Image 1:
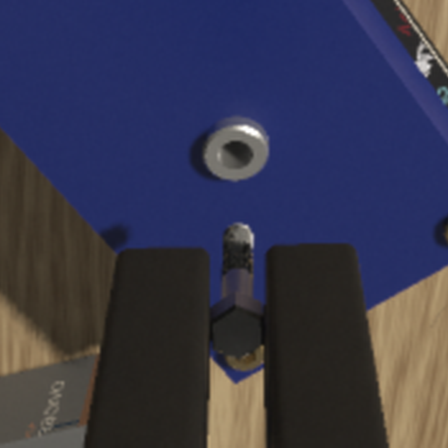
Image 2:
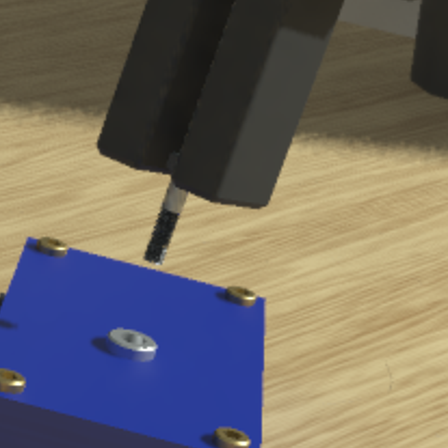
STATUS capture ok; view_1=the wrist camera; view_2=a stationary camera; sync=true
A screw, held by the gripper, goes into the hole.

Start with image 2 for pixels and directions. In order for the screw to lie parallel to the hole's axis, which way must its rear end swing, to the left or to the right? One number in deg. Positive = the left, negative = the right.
+5

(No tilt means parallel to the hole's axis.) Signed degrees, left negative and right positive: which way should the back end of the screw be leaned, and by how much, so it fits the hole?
-5°

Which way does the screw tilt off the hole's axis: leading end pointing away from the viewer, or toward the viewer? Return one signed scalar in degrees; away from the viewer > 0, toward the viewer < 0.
-9

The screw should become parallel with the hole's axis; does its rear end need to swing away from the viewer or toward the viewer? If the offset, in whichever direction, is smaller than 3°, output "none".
Toward

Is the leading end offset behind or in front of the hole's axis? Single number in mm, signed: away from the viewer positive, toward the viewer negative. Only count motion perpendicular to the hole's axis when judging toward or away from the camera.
-0.6
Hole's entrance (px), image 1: (235, 155)
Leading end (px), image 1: (237, 236)
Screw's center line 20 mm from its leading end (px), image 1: (237, 333)
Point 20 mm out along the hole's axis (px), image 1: (237, 256)
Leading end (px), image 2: (152, 261)
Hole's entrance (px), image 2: (132, 338)
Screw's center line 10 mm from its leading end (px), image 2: (170, 210)
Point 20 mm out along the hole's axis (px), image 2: (160, 239)
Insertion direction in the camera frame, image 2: [-0.22, 0.90, 0.37]
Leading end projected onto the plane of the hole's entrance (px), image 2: (130, 339)
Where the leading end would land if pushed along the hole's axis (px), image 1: (235, 158)
